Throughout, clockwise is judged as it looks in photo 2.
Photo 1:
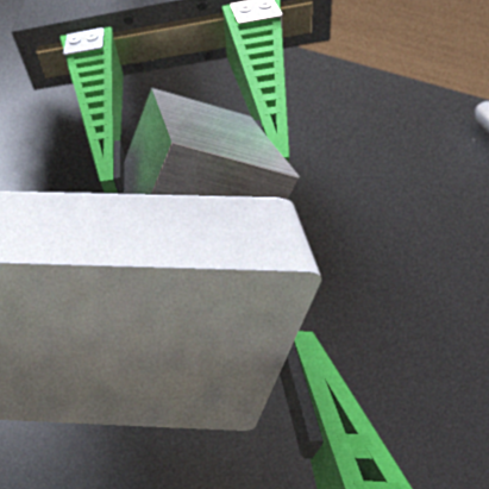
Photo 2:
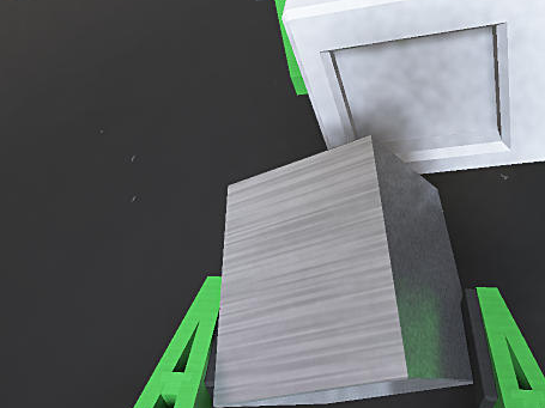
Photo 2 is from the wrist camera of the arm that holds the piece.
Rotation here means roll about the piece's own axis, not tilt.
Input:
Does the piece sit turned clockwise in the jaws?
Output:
no
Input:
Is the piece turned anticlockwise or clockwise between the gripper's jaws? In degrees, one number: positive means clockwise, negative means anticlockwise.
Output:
-30
